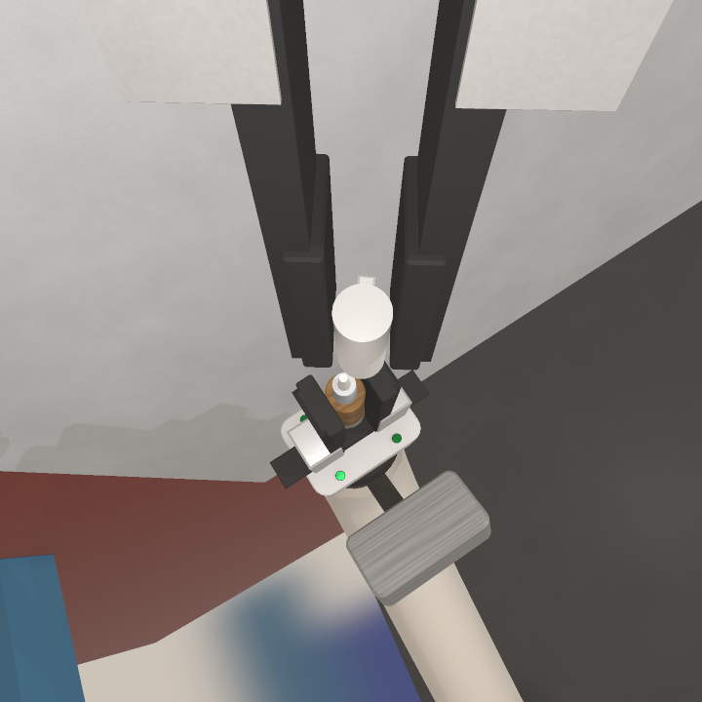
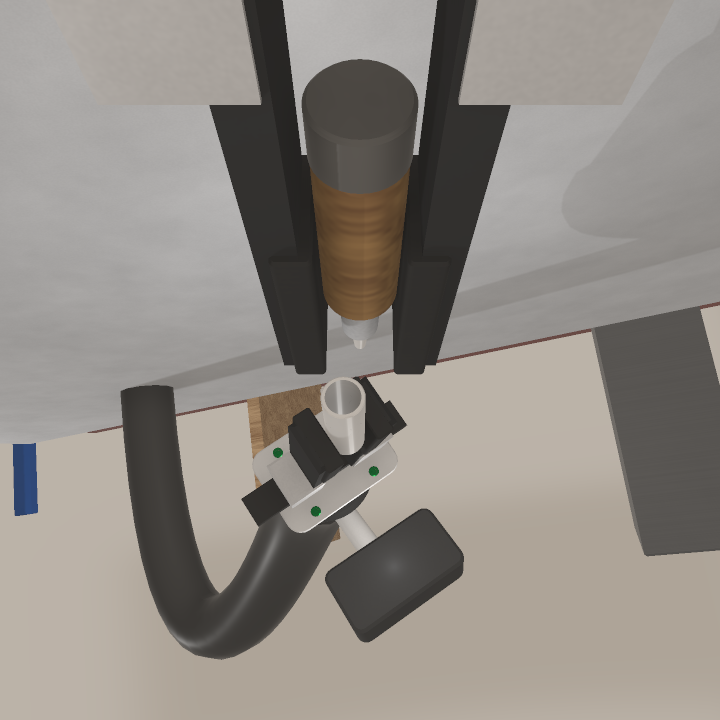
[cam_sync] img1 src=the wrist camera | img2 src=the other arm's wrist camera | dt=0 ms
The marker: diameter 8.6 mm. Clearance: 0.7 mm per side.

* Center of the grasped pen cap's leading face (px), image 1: [361, 356]
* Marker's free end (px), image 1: [343, 378]
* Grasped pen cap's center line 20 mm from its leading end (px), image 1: [361, 335]
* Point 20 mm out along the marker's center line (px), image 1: [341, 363]
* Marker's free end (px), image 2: [360, 343]
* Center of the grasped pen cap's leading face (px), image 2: [343, 397]
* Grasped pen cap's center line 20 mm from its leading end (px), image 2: [344, 420]
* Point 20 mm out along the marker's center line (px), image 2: [360, 376]
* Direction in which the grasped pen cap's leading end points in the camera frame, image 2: [0.00, -0.40, -0.92]
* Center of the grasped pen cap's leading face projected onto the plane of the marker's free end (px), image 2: [339, 354]
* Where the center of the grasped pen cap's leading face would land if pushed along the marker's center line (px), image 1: [360, 377]
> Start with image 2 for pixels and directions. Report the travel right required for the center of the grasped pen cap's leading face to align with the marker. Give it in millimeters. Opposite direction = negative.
4.7
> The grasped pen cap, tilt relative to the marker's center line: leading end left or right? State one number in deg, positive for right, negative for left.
0
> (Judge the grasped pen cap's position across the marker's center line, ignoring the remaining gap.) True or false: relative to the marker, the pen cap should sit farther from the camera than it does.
True
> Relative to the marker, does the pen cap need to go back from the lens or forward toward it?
Back from the lens, 2.5 mm.
